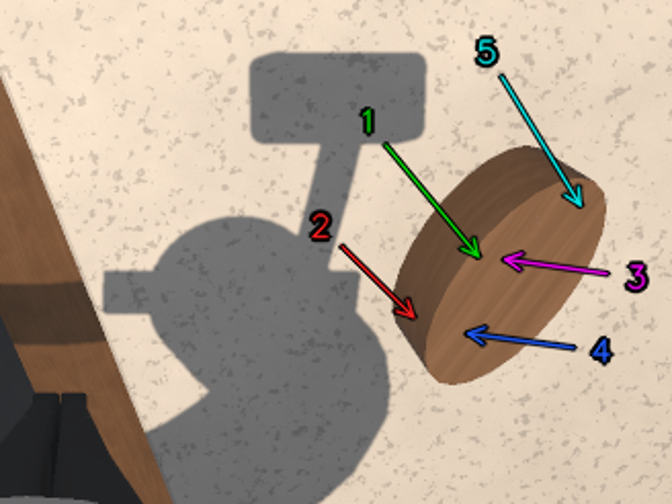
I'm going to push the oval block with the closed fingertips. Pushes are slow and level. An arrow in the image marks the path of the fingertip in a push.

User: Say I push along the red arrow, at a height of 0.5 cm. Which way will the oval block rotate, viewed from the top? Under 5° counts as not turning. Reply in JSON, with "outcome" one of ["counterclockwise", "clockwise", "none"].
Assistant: {"outcome": "counterclockwise"}
